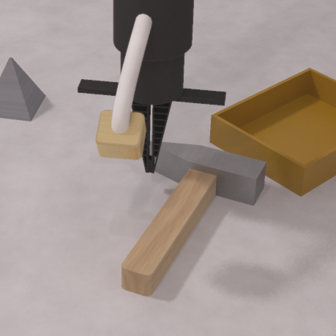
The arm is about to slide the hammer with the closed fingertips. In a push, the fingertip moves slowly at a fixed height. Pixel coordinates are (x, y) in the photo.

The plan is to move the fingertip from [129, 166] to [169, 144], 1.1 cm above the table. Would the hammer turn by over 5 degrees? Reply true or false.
true
